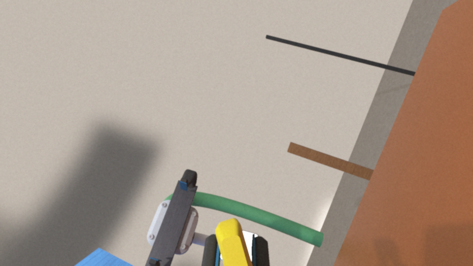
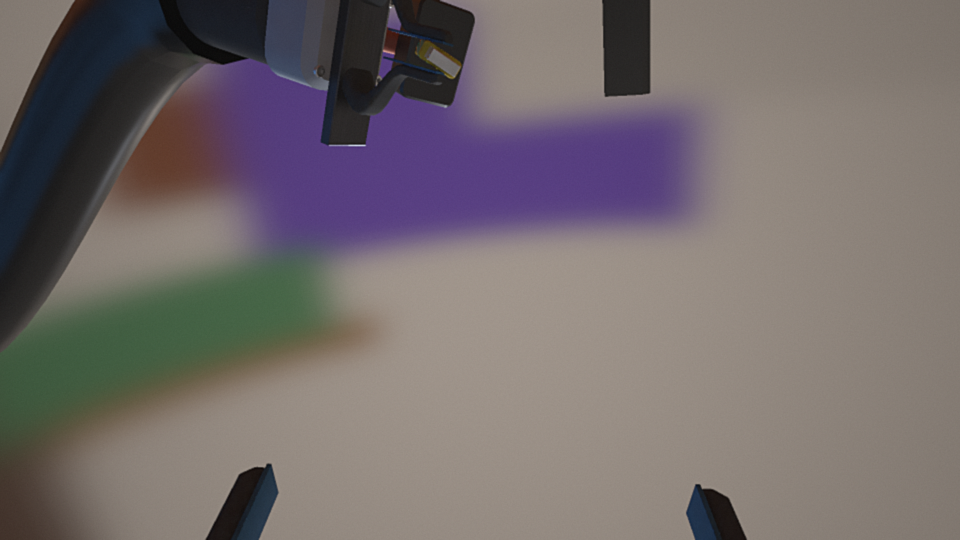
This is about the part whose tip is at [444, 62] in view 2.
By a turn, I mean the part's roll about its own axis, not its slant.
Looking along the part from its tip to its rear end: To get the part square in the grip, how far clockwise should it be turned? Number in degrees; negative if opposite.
-19
